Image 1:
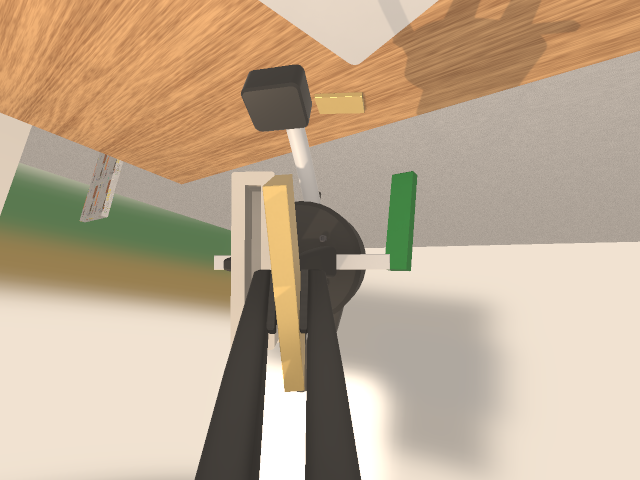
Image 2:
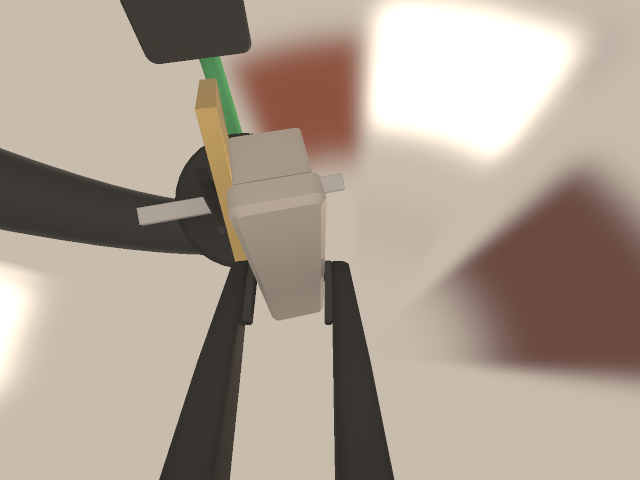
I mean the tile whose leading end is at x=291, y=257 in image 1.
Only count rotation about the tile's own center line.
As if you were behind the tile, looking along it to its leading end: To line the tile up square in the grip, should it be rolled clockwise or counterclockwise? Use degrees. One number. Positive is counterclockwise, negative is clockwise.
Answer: -3.0
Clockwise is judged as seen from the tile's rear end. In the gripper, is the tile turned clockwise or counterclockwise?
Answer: Counterclockwise
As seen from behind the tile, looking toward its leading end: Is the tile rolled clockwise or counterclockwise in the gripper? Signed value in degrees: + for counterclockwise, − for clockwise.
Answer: 3.0
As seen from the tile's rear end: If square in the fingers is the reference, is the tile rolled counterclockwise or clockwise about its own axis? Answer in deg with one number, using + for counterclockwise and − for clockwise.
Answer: 3.0
